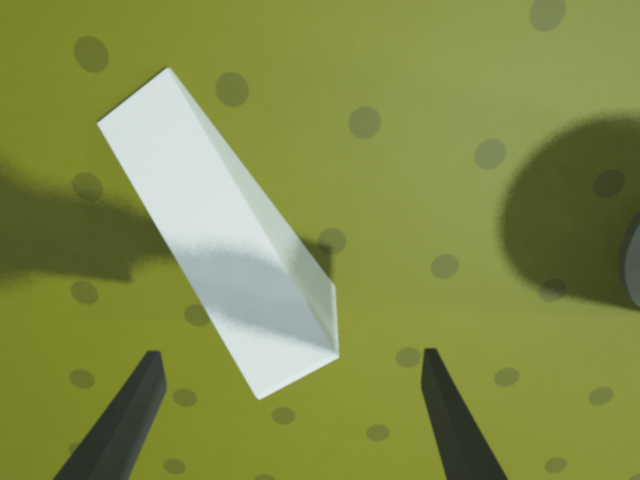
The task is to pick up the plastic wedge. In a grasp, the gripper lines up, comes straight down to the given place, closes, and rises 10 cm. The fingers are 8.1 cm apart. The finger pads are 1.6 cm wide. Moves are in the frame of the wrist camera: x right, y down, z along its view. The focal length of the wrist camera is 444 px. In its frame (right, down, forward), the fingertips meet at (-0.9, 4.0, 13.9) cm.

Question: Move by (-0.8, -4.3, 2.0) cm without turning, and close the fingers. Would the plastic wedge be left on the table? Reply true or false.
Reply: true

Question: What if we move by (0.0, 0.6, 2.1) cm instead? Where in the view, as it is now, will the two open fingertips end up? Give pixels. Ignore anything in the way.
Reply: (184, 368) and (409, 366)

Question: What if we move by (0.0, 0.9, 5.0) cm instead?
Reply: (205, 355) and (395, 354)
